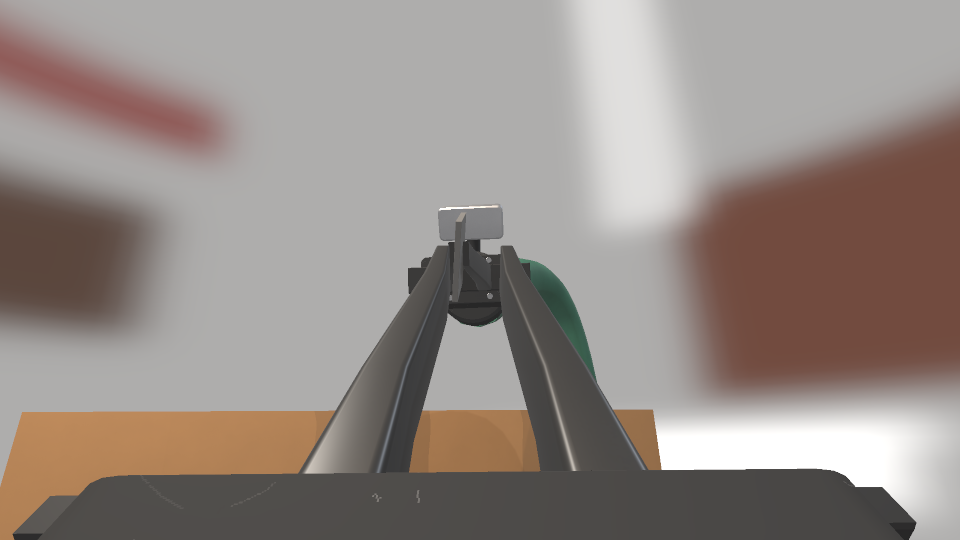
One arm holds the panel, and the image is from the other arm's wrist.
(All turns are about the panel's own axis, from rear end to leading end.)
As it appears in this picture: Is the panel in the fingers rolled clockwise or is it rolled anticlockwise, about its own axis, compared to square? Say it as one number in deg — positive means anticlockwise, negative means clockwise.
-6
